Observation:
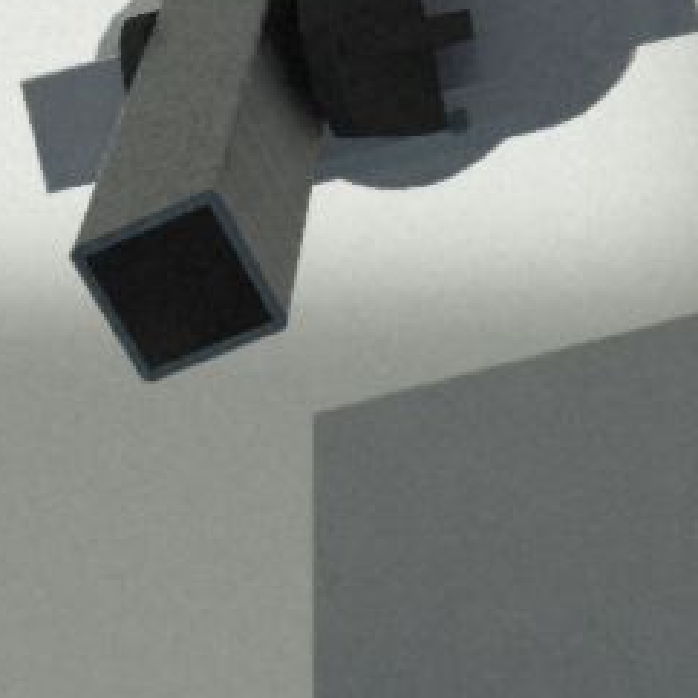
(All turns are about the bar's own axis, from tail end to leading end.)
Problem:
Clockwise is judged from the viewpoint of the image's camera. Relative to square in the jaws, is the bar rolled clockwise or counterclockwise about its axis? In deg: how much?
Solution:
10° counterclockwise

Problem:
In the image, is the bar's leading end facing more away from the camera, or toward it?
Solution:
toward

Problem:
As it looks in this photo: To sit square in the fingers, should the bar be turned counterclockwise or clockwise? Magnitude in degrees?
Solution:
10° clockwise

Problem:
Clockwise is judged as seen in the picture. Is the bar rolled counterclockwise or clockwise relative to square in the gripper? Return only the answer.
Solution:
counterclockwise

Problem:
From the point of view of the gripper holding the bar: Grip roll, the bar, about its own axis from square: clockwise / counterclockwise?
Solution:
clockwise
